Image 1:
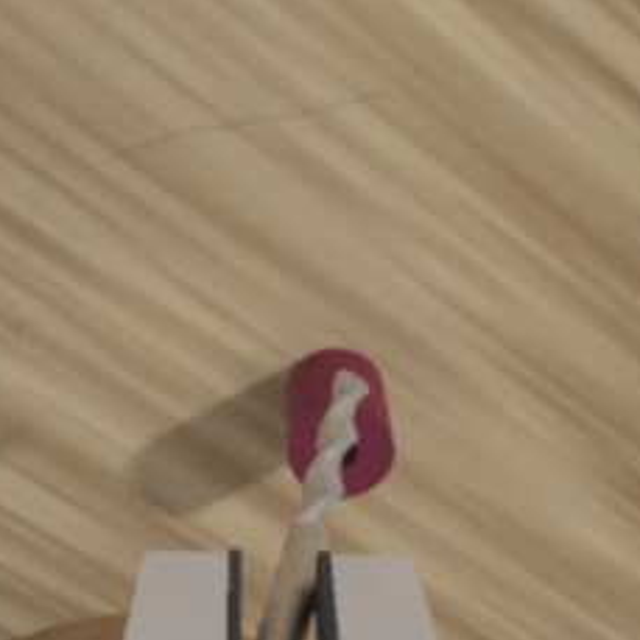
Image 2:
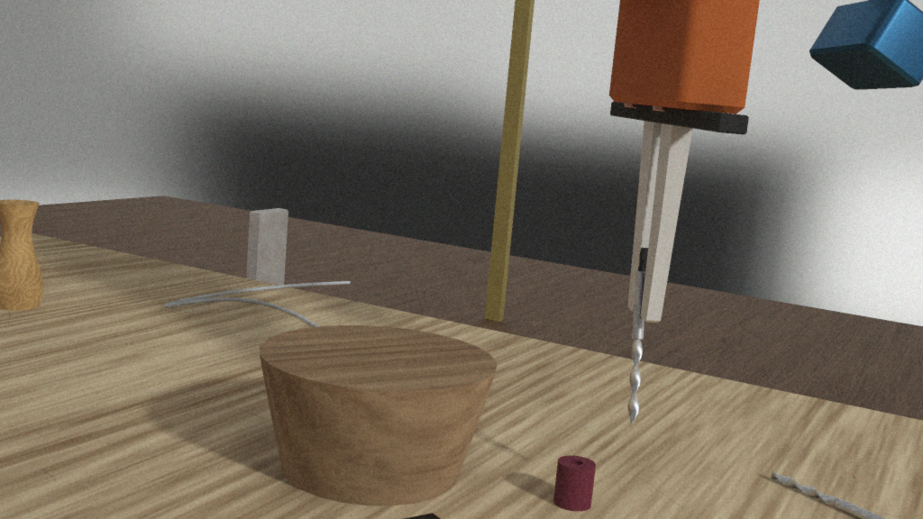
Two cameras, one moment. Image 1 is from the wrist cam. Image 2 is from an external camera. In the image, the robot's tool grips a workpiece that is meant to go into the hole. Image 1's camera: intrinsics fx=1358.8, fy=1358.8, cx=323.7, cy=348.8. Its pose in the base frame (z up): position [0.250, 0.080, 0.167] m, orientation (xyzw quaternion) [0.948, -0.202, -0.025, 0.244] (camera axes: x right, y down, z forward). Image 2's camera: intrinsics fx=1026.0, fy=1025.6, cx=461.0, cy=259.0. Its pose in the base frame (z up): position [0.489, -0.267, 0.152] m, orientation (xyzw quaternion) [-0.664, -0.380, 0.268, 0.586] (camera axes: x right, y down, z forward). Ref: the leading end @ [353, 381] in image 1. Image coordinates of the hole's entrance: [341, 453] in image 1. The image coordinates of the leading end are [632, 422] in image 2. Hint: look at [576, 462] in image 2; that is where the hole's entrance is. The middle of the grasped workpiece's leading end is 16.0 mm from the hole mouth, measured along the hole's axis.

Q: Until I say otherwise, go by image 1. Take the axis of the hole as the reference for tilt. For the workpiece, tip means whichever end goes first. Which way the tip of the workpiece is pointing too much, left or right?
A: It points too much to the right.
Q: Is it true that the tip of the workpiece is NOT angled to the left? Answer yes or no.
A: yes
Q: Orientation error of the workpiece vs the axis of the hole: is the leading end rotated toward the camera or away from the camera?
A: Away
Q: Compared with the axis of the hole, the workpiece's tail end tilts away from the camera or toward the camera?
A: Toward
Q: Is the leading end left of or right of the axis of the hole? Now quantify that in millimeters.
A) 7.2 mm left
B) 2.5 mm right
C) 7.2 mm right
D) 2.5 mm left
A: B
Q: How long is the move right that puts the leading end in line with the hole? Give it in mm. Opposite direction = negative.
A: -2.5
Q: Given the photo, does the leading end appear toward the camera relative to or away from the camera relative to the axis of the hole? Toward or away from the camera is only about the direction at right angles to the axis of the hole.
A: Toward
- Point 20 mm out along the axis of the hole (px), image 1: [351, 544]
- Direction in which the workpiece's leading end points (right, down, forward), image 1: [0.15, -0.45, 0.88]
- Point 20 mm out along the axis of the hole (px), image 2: [582, 411]
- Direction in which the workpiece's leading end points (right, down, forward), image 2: [-0.07, 1.00, -0.03]
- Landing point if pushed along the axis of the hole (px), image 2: [627, 463]
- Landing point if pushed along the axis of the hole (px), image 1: [344, 318]
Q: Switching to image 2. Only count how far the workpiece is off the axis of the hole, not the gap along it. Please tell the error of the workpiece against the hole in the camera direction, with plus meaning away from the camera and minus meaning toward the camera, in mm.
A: +7.2 mm
